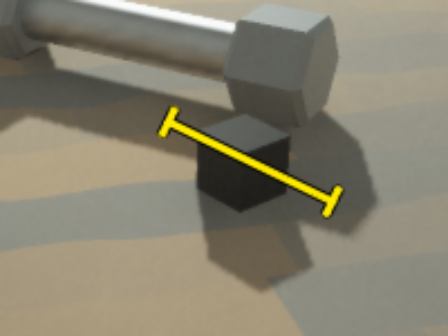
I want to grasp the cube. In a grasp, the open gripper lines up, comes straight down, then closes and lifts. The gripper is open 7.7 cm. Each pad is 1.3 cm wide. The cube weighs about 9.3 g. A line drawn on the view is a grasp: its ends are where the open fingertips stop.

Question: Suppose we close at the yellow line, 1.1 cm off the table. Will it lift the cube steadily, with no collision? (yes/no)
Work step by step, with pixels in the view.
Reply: Open fingertips: (168, 121) and (332, 201)
Way in: clear.
The fingers overlap it by 1.0 cm from their tips.
Width at the pads: 2.1 cm
Once gripped, the pads press on it head-on.
Weight: about 9.3 g
Center of mass: (242, 162), 0.2 cm horizontally from the middle of where it's gripped
The pads can hold that.
Answer: yes
